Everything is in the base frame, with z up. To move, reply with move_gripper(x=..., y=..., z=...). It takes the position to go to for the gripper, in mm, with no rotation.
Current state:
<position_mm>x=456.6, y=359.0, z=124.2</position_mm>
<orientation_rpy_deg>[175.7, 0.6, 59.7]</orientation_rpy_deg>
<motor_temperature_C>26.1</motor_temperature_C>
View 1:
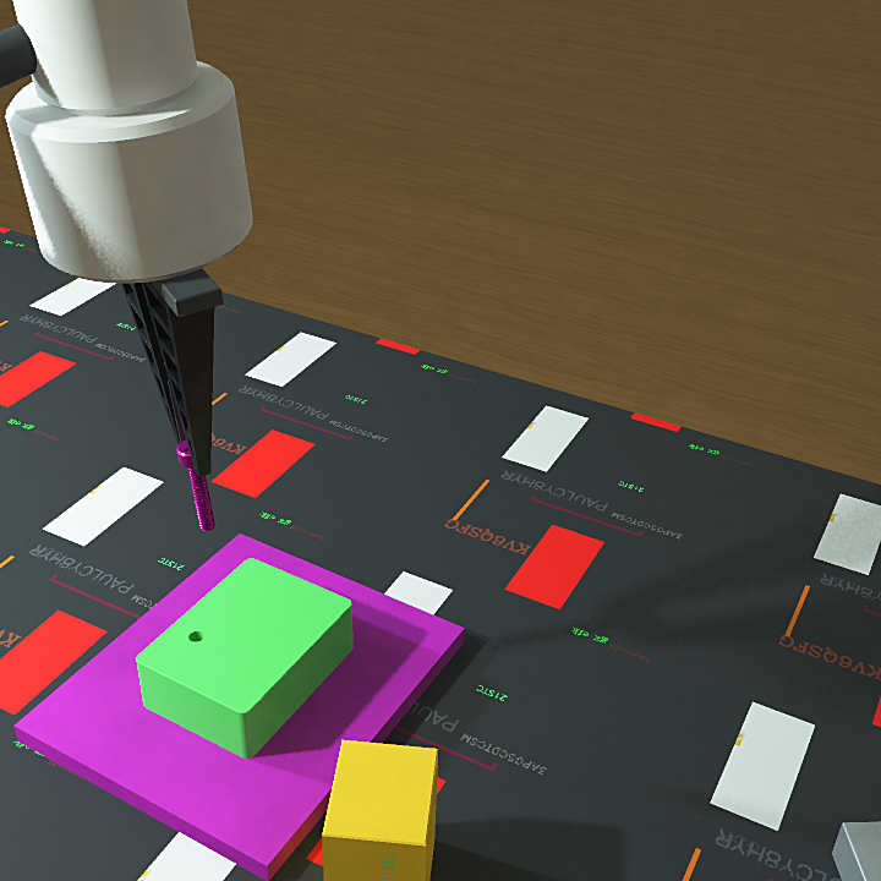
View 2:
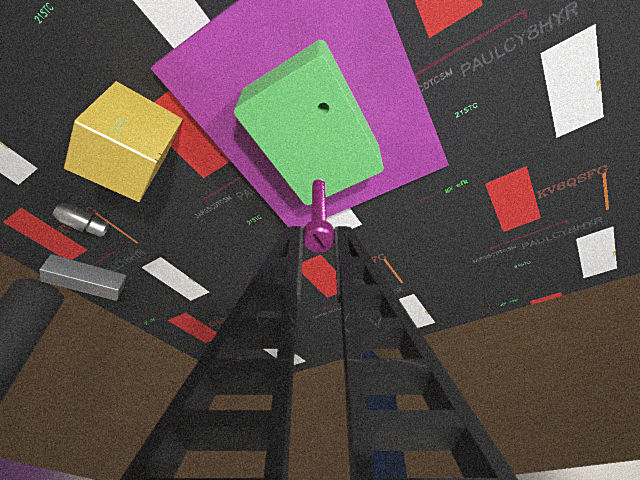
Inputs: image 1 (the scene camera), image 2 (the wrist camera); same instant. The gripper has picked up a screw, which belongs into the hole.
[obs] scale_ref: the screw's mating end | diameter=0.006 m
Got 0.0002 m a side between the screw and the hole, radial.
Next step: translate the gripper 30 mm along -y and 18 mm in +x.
move_gripper(x=474.6, y=329.0, z=124.2)
